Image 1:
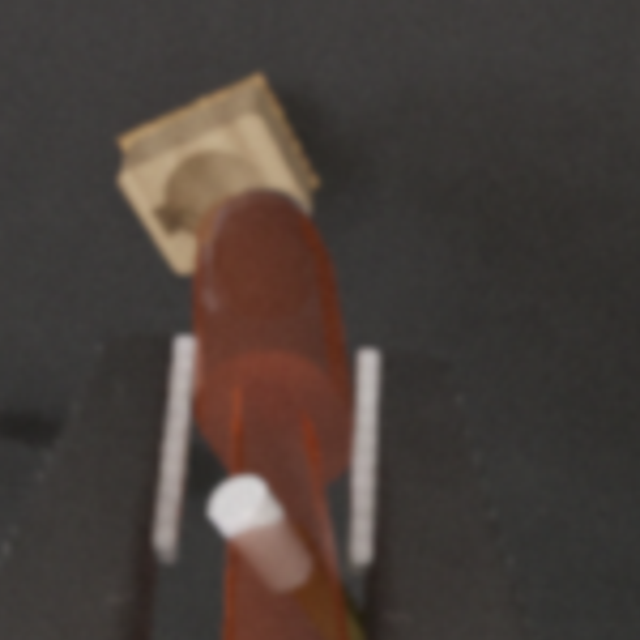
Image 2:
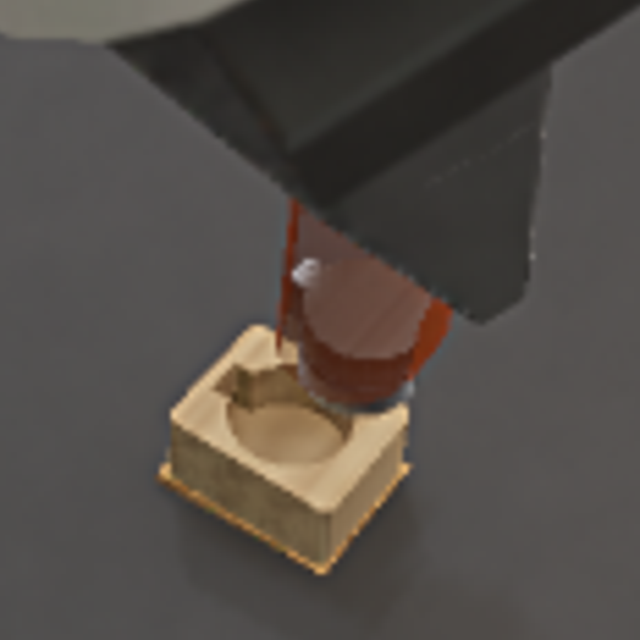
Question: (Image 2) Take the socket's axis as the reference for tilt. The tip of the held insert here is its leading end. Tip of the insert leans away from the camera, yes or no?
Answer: Yes
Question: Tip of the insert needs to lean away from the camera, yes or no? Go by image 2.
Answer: No
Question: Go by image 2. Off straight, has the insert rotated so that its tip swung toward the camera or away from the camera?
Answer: Away from the camera
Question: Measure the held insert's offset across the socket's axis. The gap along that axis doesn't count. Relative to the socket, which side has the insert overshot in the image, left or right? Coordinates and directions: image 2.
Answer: Right
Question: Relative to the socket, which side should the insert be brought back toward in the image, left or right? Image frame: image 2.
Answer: Left
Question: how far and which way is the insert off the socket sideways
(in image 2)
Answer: 5.8 mm right
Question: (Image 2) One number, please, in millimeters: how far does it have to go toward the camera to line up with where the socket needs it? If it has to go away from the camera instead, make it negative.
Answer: -3.4 mm
